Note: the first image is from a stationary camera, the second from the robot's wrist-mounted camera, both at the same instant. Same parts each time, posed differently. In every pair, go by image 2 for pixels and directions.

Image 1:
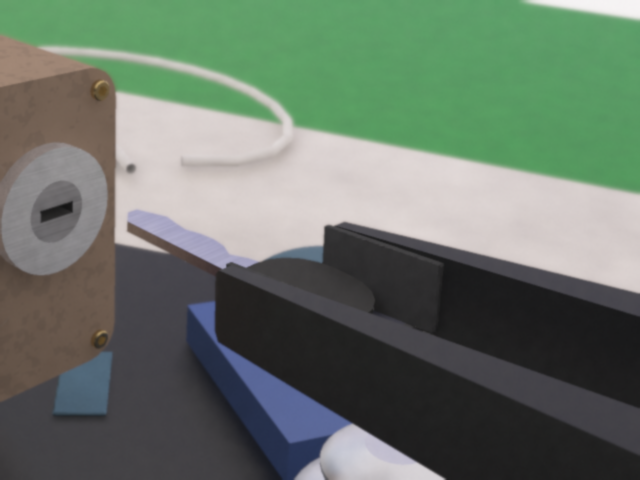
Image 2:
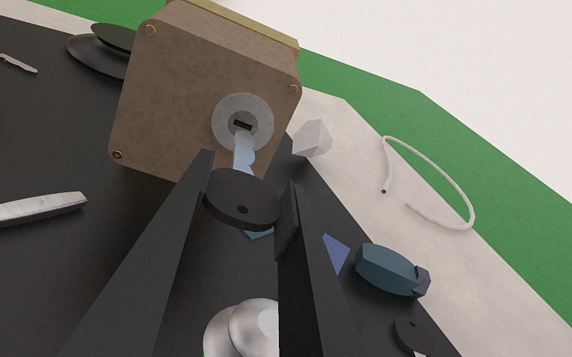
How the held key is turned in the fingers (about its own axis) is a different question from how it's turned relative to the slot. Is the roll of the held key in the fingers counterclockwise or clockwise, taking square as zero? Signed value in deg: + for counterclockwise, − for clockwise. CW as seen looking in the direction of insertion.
0
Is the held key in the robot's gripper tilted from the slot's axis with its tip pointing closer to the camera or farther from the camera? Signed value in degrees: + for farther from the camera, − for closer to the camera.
-4
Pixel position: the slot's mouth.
(242, 125)
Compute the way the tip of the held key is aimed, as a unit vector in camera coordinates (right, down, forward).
[-0.05, -0.57, 0.82]

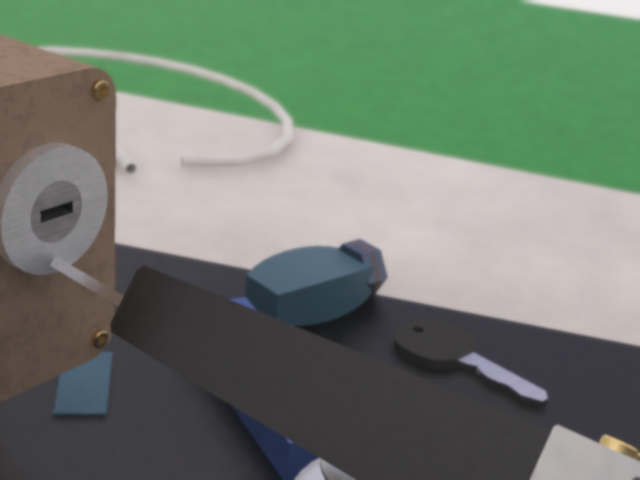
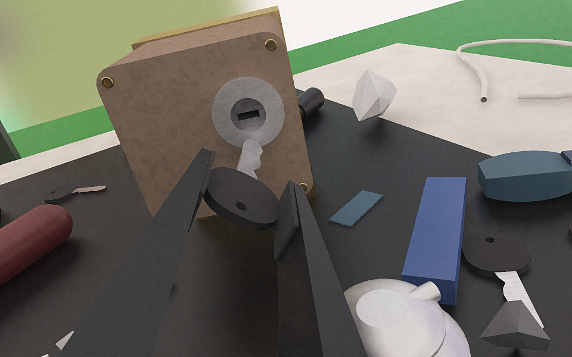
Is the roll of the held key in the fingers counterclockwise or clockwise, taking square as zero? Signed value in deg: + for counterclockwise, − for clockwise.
-5
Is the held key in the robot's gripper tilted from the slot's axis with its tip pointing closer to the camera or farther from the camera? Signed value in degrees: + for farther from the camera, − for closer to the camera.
-1
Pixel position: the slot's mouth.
(248, 115)
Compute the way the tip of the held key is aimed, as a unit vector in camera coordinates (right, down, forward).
[0.03, -0.47, 0.88]
